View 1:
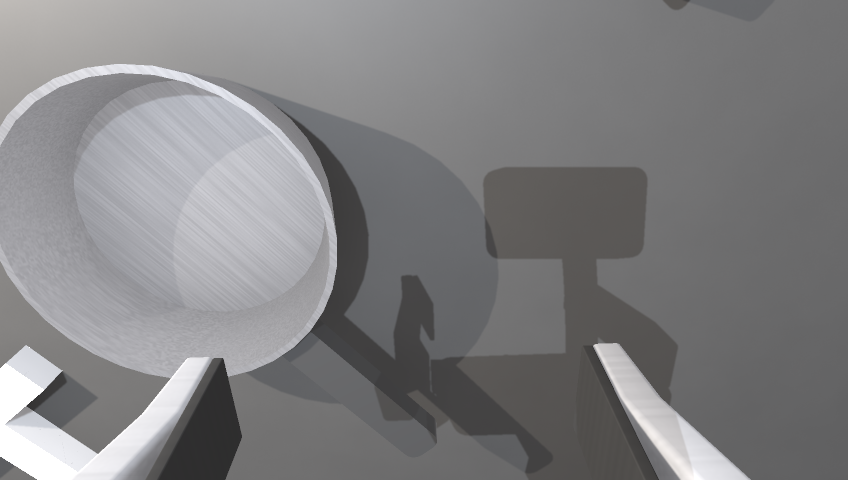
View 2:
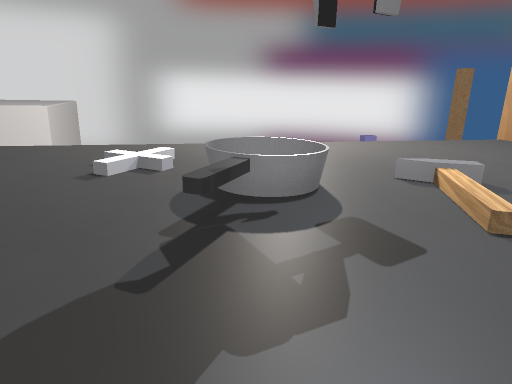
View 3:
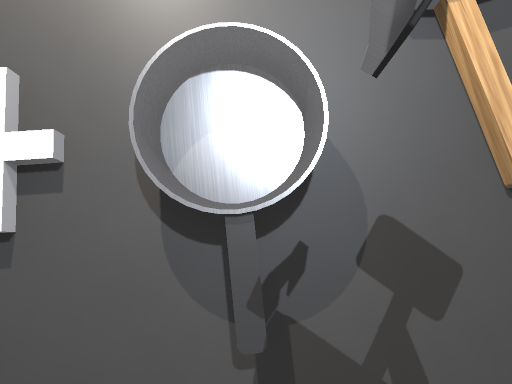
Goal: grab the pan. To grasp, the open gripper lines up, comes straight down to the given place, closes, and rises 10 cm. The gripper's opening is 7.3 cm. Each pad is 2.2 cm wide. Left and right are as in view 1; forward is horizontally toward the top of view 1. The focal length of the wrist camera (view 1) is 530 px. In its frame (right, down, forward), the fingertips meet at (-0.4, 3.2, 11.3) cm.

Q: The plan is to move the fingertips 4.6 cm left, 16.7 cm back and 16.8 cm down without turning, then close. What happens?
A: A finger hits the pan on the way in.

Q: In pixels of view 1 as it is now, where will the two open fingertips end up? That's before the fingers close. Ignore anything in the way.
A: (283, 419) and (399, 415)
